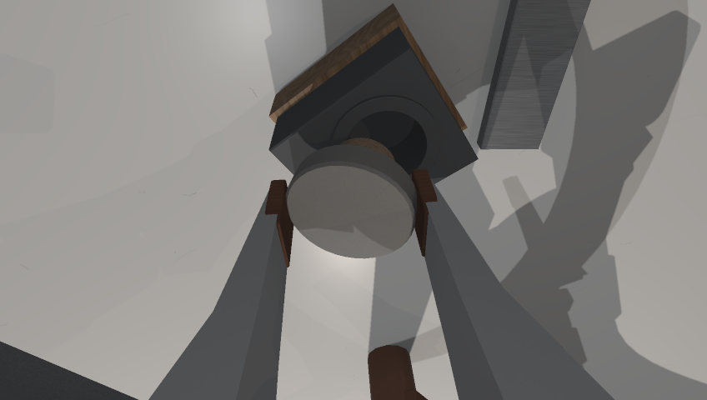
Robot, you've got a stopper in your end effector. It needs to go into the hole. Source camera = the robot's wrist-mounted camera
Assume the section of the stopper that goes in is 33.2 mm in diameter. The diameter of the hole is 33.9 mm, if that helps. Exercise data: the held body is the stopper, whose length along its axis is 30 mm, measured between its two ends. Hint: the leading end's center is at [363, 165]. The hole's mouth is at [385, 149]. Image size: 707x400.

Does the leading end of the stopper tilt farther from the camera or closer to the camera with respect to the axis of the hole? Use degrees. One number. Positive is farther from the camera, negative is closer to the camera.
-2.6
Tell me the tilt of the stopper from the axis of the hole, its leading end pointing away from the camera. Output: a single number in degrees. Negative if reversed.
-2.6
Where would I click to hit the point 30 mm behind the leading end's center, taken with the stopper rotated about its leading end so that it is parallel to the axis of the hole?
[369, 211]
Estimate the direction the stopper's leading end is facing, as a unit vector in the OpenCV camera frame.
[0.19, -0.66, 0.72]
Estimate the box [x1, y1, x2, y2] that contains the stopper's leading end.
[332, 137, 396, 189]
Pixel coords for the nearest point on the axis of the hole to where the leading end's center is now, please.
[387, 155]
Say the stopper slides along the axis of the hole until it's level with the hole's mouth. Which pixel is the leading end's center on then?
[363, 159]
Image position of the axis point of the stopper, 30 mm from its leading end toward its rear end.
[348, 216]
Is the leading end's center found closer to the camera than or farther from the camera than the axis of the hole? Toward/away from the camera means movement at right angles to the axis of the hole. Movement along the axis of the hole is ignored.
farther
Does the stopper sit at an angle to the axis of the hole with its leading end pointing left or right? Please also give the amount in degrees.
right, 14.4°
